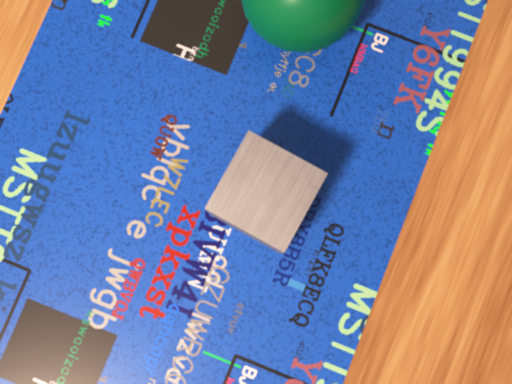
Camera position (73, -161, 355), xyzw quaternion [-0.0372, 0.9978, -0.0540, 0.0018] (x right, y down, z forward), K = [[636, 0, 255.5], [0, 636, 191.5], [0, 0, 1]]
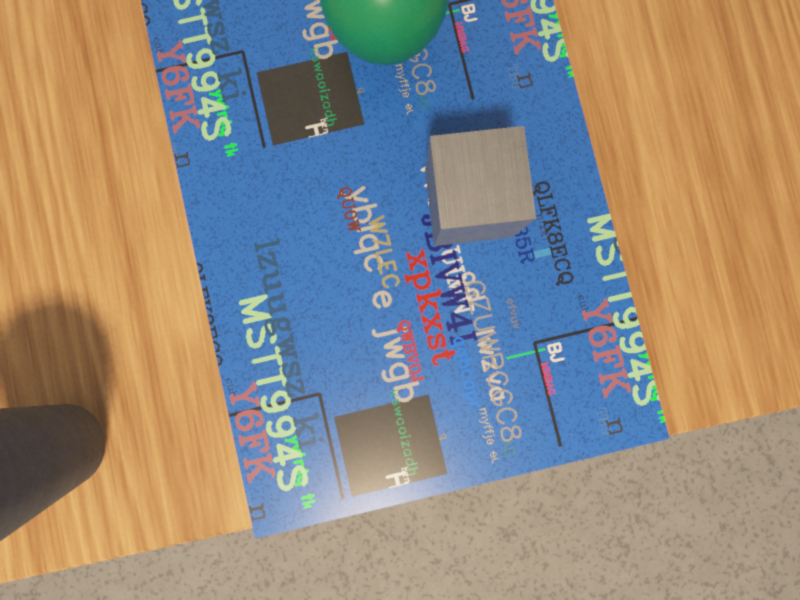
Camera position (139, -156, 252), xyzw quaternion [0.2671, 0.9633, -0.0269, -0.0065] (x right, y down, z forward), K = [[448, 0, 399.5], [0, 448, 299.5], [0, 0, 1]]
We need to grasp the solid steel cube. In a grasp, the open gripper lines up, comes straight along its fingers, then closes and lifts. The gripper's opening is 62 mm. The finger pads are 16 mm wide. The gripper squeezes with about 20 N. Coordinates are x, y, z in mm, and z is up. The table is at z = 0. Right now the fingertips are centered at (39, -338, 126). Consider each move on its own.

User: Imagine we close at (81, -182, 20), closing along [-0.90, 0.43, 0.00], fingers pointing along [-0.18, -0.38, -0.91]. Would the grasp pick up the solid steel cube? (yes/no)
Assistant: yes

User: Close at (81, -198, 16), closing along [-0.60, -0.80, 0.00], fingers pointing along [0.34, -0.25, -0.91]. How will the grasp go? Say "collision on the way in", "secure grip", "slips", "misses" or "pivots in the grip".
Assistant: secure grip

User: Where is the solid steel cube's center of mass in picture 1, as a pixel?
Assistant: (265, 195)

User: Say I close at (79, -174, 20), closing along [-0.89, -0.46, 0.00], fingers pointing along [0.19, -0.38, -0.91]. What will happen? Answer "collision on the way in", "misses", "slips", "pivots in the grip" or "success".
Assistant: collision on the way in

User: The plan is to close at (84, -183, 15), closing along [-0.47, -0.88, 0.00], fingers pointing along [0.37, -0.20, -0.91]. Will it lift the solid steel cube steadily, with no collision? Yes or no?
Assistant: No

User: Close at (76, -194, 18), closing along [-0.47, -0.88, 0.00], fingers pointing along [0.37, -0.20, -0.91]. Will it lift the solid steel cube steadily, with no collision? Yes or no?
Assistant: Yes

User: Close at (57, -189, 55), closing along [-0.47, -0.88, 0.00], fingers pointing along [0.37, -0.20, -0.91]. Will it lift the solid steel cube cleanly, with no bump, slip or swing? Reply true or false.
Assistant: false

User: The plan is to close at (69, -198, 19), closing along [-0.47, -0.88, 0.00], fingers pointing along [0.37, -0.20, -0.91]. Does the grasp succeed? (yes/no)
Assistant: yes

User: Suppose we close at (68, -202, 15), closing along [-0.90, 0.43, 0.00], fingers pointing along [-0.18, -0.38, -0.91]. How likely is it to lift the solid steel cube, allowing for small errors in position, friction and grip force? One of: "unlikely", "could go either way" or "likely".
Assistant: likely
